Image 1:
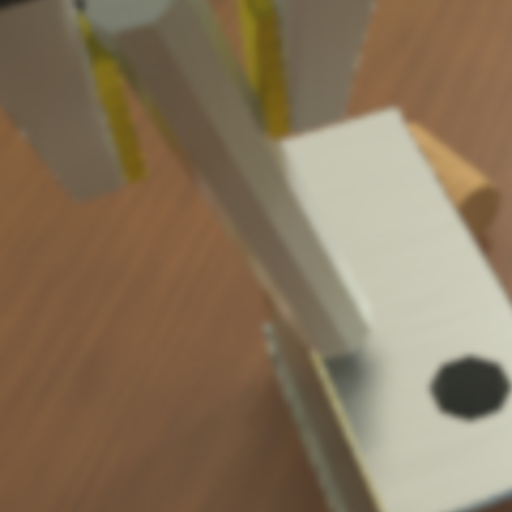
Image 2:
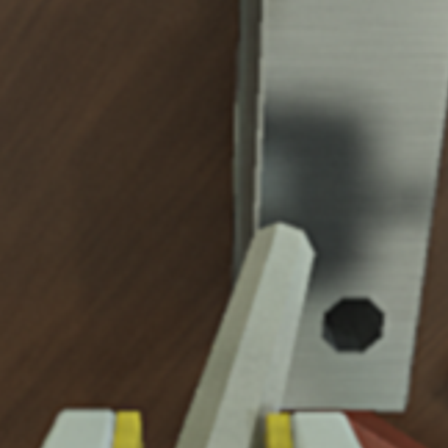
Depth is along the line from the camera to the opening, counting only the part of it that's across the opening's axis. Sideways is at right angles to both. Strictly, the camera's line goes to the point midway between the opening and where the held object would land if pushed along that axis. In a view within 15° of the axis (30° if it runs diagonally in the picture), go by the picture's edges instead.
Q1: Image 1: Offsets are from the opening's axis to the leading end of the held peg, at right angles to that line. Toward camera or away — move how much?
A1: 10 mm toward the camera.

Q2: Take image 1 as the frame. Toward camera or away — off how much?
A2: 10 mm away from the camera.

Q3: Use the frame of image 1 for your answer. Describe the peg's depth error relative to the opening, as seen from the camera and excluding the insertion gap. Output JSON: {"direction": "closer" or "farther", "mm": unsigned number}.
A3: {"direction": "farther", "mm": 10}

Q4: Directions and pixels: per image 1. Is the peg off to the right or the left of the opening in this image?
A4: The left

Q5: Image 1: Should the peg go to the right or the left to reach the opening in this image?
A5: The right

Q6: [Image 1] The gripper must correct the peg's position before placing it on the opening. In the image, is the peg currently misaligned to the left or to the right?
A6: To the left

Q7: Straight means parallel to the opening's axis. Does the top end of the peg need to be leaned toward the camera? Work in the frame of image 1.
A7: No

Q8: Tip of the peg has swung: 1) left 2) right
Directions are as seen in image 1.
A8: 2

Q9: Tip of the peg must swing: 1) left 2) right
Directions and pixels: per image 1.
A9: 1
